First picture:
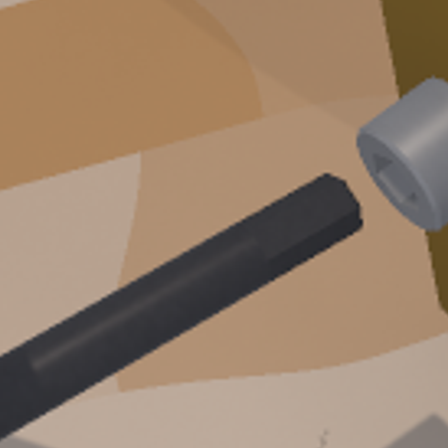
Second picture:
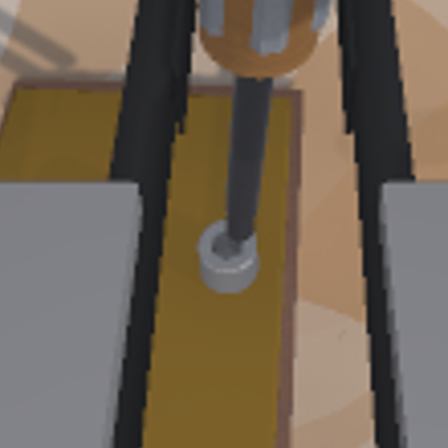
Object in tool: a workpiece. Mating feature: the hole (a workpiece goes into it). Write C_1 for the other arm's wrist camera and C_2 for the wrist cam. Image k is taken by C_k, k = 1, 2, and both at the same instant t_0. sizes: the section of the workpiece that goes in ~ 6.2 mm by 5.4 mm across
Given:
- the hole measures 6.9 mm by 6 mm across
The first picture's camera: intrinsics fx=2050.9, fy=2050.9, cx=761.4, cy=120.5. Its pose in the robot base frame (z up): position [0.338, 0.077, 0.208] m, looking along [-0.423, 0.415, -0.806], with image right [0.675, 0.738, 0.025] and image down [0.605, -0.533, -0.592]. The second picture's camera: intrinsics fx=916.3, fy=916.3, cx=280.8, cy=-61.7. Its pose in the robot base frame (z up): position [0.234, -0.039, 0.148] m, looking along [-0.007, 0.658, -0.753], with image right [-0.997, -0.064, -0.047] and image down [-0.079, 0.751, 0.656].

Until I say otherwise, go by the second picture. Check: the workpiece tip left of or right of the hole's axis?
right
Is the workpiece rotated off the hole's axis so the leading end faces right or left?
left
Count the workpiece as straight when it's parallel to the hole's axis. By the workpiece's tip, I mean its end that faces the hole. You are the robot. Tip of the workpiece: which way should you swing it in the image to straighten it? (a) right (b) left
a
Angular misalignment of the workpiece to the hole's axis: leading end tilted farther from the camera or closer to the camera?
farther
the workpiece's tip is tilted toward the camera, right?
no
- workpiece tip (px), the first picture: (347, 198)
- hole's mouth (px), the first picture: (395, 181)
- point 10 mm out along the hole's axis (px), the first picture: (309, 246)
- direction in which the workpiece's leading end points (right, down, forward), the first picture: [0.74, -0.46, 0.48]
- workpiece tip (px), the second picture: (239, 229)
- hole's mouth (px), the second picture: (227, 244)
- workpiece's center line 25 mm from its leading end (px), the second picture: (245, 165)
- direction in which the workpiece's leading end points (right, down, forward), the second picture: [-0.08, 0.68, 0.72]
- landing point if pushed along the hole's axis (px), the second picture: (240, 240)
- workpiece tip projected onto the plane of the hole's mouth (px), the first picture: (380, 173)
